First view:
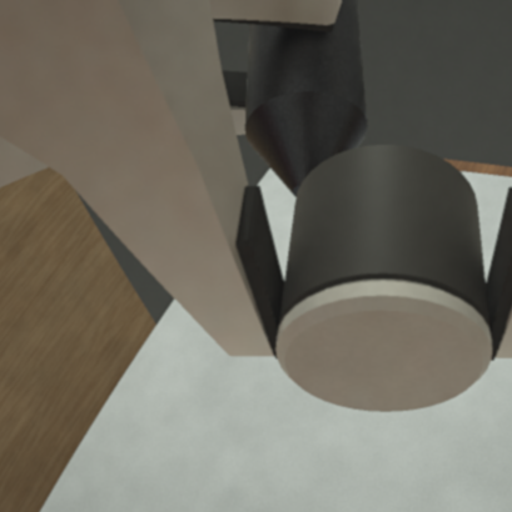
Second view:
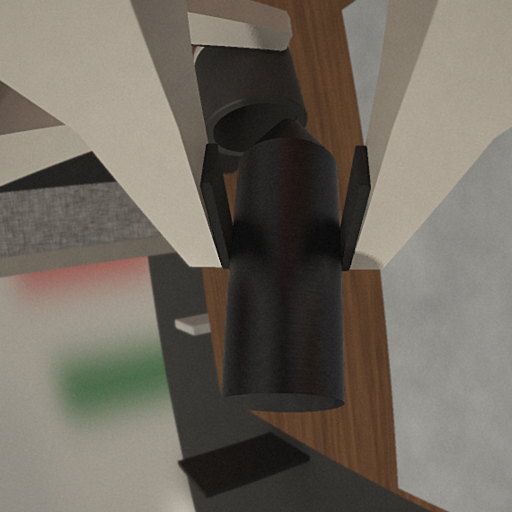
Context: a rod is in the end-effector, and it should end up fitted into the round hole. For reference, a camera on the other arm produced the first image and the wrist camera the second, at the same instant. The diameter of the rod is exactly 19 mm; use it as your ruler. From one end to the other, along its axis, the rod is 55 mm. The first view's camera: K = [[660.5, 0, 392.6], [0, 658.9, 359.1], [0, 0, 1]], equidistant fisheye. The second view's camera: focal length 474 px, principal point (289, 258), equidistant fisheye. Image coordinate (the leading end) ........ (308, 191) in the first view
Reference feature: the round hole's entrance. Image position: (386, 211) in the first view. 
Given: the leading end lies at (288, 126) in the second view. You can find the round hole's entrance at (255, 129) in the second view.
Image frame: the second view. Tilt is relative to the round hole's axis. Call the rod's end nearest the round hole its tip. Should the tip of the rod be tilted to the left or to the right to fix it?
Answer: The tip should be tilted to the left.
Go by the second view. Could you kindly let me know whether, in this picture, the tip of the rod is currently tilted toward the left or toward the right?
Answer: The tip is tilted toward the right.
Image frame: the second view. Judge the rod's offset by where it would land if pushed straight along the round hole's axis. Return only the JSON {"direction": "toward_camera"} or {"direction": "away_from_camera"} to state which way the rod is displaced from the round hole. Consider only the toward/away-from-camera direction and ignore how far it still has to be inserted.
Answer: {"direction": "toward_camera"}
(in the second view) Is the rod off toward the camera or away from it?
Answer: toward
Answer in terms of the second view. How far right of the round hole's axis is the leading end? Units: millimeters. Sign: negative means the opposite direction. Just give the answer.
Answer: 7
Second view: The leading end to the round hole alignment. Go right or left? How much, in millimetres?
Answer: 7 mm left
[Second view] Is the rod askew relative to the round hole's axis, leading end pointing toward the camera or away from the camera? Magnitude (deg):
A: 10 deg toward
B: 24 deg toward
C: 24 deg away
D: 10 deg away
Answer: D
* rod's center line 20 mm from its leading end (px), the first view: (305, 89)
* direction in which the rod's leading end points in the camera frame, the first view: [0.09, 0.95, -0.29]
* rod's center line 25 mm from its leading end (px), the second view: (286, 231)
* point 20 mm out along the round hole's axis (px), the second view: (271, 207)
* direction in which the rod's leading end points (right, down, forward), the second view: [0.02, -0.90, 0.44]
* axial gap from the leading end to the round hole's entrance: 7 mm
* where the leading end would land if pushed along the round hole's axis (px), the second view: (282, 99)
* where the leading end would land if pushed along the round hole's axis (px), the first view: (303, 227)
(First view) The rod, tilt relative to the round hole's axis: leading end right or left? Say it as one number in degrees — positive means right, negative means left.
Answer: 7
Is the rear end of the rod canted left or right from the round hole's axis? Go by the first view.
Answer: left
